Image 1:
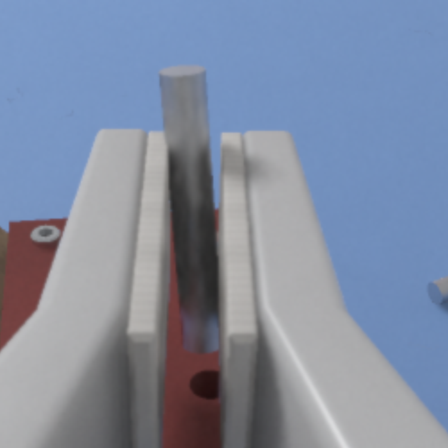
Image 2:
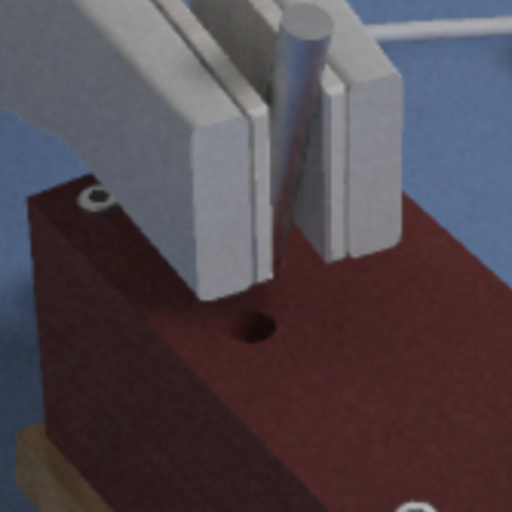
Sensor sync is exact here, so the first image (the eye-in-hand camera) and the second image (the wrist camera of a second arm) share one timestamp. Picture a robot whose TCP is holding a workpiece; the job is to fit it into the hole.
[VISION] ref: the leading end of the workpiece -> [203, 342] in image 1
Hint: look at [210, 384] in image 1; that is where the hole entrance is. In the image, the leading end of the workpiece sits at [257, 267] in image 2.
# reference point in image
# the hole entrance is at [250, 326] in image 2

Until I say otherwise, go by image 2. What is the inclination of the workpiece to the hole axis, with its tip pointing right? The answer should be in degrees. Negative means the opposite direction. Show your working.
Tip at [257, 267]
30 mm back along its center line: [304, 33]
If it were straight, that would be at [252, 1]
The difference has a component of 51.1 px right
At about 11.21 px/mm, that's 51.1 / 11.21 = 4.6 mm
Its tail end leans asin(4.6 / 30) = 9° that way, so its tip points left
Answer: -9
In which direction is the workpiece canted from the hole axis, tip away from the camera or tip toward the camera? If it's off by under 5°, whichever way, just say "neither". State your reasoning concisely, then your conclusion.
If it were straight, the workpiece would be seen about 52° from end-on
It's seen about 44° from end-on
Its tail end leans 52 - 44 = 8° toward the camera, so its tip points away from the camera
Answer: away
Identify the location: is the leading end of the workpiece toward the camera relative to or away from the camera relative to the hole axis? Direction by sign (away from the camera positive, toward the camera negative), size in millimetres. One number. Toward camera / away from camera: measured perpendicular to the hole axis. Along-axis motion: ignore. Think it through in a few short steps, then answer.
Image 2: tip at [257, 267], hole at [250, 326]
Image 1: tip at [203, 342], hole at [210, 384]
Let g be the gap along the axis, d the offset away from image 2's camera, and s the offset to the right in image 2
s ≈ 0.7 mm
In image 2 it looks 5.7 mm out along the axis: 0.77 g + 0.63 d = 5.7
In image 1 it looks 4.6 mm out along the axis: 0.72 g - 0.64 d + 0.26 s = 4.6
Solving: g = 6.8 mm, d = 0.7 mm
Answer: +0.7
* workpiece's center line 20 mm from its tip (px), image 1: [190, 176]
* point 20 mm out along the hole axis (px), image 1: [213, 245]
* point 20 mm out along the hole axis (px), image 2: [247, 159]
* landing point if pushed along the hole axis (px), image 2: [258, 321]
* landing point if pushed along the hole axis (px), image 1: [202, 386]
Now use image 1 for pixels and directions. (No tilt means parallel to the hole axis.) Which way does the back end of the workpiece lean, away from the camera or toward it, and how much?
Away from the camera, 11 degrees.
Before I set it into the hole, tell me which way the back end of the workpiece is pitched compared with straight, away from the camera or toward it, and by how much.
Away from the camera by 11°
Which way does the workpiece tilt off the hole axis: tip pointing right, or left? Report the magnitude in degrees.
5° right
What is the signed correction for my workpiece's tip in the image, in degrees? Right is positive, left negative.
-5°
